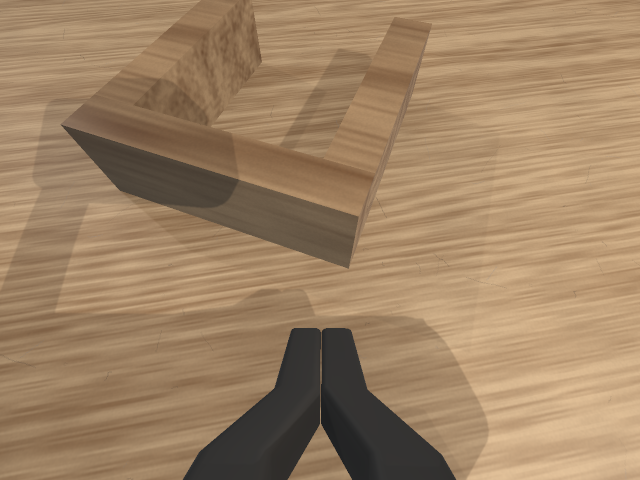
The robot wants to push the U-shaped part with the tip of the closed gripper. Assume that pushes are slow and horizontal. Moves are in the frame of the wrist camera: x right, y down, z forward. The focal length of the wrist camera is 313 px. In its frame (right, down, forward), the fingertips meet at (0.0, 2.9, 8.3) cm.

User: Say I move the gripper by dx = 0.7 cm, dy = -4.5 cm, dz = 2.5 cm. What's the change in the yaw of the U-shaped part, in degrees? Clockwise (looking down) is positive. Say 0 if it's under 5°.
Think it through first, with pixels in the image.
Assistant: The push goes from (321, 348) to (339, 193).
In the image, it goes mostly up.
The center of mass is at (264, 124).
The push's line passes right of the center of mass.
Pushing up, right of the center of mass, turns it counterclockwise.
Answer: -13
